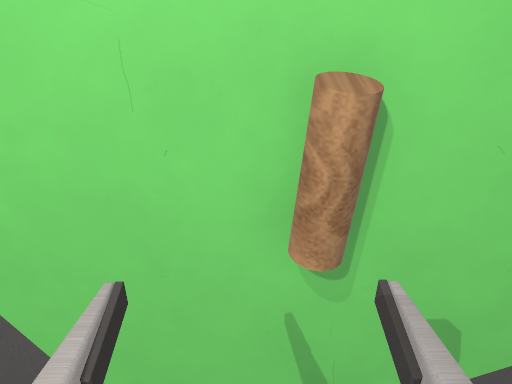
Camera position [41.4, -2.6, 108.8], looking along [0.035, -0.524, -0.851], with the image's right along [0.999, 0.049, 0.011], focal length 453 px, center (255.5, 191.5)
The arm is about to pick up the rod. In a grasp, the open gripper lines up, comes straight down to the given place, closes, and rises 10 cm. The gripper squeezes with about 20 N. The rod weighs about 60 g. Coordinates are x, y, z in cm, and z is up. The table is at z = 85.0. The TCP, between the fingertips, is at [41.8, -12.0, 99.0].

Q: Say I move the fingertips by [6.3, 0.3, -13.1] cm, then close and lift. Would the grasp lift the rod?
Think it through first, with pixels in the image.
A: Open fingertips: [300, 117] and [435, 117]
Their height above the table: 0.9 cm
Way in: clear.
The fingers overlap it by 2.5 cm from their tips.
Width at the pads: 3.5 cm
Once gripped, the pads press on it about 10° from head-on.
Weight: about 60 g
Center of mass: [330, 176], 3.3 cm horizontally from the middle of where it's gripped
The pads can hold that.
Answer: Yes.

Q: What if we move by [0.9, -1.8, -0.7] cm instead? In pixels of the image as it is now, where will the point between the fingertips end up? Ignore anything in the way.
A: [275, 316]

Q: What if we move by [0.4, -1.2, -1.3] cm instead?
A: [262, 290]
